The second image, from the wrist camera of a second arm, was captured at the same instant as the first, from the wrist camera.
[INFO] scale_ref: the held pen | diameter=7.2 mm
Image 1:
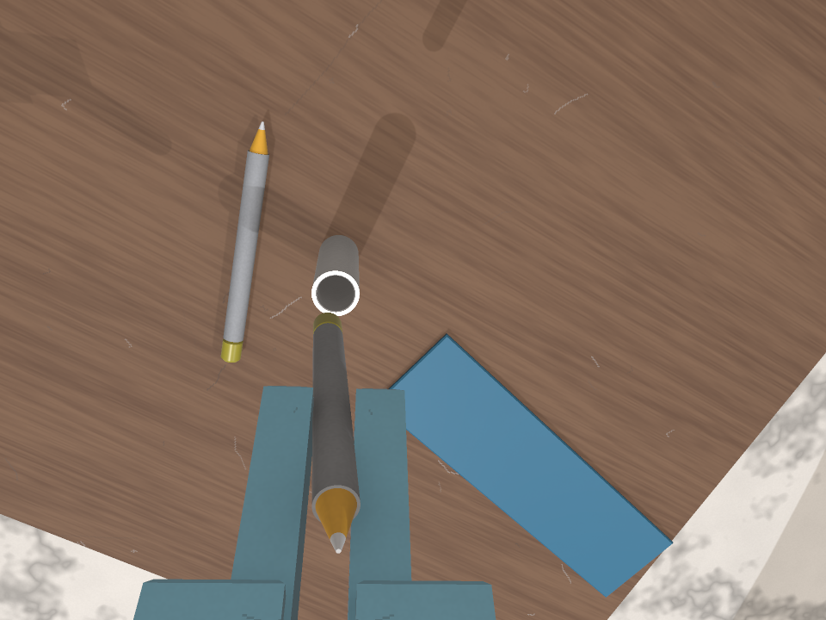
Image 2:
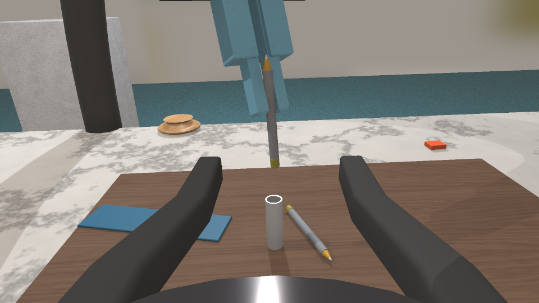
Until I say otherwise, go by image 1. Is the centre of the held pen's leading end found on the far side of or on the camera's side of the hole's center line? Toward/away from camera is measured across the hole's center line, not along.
Camera's side
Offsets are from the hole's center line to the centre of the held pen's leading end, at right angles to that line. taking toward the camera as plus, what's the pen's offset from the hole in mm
+1.3 mm
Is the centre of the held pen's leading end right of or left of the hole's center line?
Left
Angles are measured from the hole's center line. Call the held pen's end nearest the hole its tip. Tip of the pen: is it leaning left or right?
Left.
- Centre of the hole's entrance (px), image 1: (335, 293)
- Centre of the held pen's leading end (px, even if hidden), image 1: (327, 324)
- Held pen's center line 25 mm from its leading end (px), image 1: (329, 364)
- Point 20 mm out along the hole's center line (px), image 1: (333, 316)
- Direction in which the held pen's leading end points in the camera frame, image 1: [-0.13, -0.33, 0.93]
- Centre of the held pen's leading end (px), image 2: (275, 167)
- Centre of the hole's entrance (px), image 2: (273, 199)
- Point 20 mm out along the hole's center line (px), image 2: (273, 177)
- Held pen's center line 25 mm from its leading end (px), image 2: (272, 137)
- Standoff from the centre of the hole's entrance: 29.4 mm
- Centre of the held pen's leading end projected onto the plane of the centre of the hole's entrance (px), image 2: (276, 199)
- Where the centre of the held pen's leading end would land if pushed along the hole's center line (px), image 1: (331, 289)
